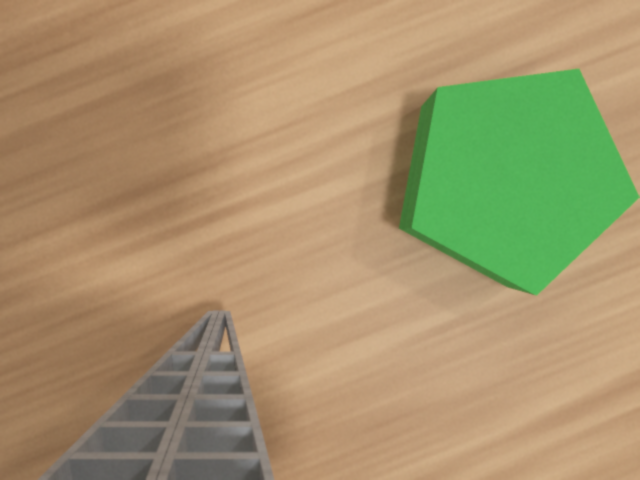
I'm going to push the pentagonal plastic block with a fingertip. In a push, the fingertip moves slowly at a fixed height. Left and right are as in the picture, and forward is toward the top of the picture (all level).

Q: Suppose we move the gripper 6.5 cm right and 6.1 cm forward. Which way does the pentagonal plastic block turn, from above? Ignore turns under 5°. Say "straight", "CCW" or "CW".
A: CW
